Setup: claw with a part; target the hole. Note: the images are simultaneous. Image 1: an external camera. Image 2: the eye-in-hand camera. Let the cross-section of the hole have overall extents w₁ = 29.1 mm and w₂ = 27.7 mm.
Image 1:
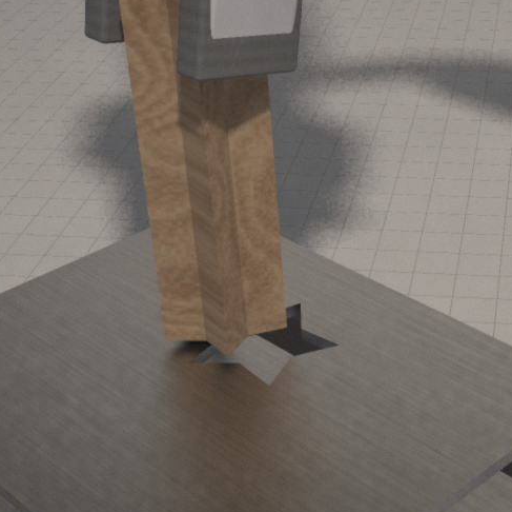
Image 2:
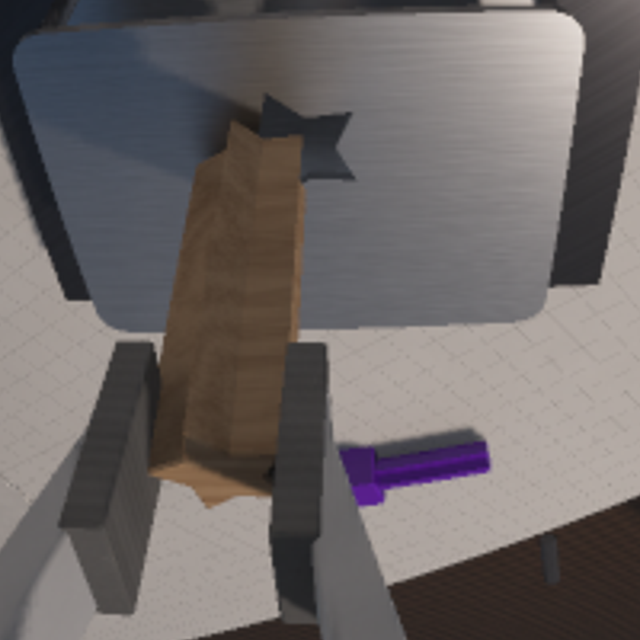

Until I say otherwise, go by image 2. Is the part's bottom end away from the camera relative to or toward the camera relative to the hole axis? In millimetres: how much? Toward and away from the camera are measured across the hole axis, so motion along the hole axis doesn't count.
Away, 3.6 mm

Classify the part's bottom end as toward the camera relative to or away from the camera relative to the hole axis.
Away

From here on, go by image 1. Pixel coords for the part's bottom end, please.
[226, 325]

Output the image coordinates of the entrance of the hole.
[262, 340]

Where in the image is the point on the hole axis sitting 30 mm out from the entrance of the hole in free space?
[249, 203]

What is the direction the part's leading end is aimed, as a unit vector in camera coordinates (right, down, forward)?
[0.02, 0.87, 0.50]

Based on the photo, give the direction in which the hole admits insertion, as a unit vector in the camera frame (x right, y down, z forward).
[0.02, 0.87, 0.50]

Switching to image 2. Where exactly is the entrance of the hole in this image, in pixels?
[294, 149]

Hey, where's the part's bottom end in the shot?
[256, 162]

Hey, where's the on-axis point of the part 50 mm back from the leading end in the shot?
[233, 355]

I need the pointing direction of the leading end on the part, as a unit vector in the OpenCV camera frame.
[-0.01, -0.65, 0.76]

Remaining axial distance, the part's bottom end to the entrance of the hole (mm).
1.1 mm

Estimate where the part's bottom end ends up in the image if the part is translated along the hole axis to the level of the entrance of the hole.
[256, 159]

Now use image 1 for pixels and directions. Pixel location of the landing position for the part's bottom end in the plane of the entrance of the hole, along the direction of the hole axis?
[226, 329]

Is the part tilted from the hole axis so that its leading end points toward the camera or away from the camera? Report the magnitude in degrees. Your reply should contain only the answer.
0 deg
